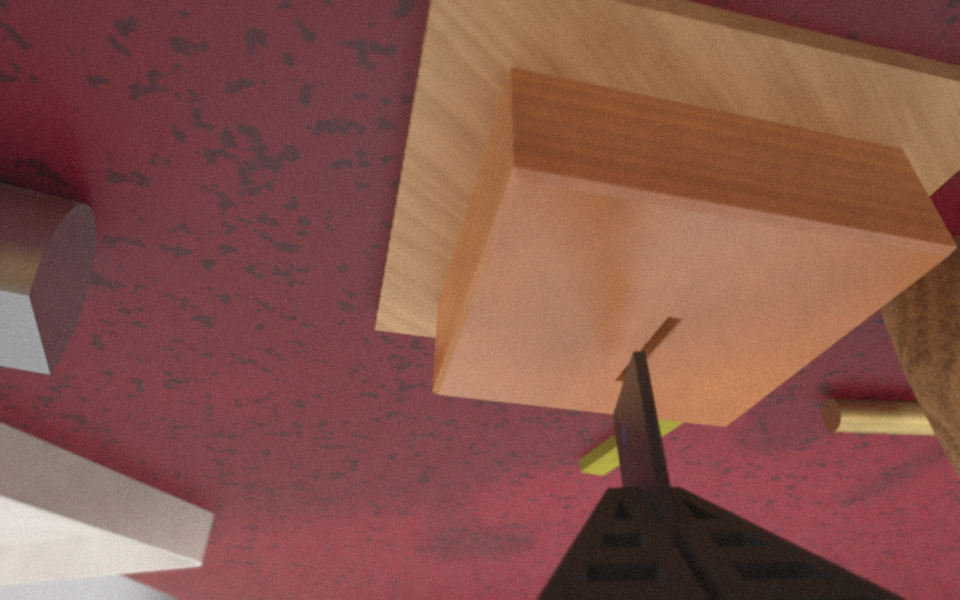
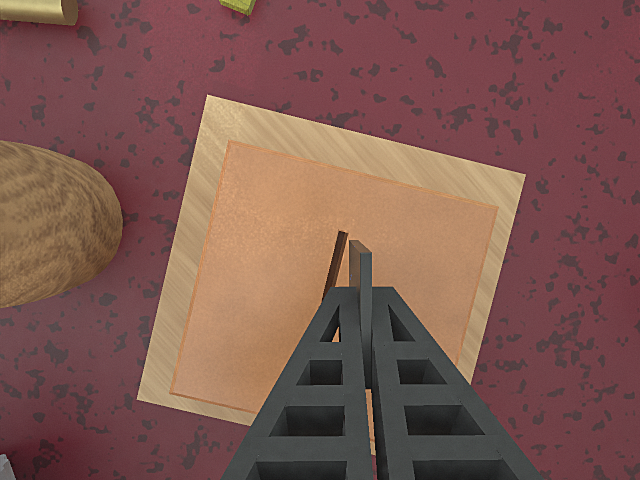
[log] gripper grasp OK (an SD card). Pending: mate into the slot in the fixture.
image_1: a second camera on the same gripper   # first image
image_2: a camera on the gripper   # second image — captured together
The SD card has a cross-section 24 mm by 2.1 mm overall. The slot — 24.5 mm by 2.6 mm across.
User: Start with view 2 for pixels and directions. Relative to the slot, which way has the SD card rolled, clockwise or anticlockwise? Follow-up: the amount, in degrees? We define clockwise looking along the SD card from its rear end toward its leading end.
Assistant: 14 deg anticlockwise

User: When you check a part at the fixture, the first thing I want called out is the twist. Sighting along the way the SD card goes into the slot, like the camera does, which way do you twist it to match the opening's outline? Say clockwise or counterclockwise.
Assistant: clockwise

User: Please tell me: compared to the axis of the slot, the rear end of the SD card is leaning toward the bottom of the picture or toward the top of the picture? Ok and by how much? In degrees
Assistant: 1 deg down

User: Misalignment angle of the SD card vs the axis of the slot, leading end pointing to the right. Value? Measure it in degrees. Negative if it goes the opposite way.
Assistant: +1

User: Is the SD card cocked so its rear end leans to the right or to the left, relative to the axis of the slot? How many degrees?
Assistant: 1 deg left

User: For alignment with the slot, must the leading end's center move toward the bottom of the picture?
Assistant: No

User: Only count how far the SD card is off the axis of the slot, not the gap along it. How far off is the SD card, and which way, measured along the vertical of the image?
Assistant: 1.7 mm toward the bottom
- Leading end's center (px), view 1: [627, 385]
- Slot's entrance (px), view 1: [645, 353]
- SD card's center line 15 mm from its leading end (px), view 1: [640, 463]
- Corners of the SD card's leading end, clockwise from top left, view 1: [632, 350], [645, 350], [622, 414], [612, 414]
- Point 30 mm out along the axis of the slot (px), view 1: [671, 510]
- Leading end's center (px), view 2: [353, 290]
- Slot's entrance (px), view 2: [332, 278]
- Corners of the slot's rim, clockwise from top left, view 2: [338, 230], [348, 233], [325, 326], [315, 324]
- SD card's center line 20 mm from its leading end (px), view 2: [360, 307]
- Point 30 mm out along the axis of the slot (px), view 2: [338, 298]
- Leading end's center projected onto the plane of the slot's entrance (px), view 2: [350, 285]
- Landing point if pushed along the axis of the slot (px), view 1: [622, 348]
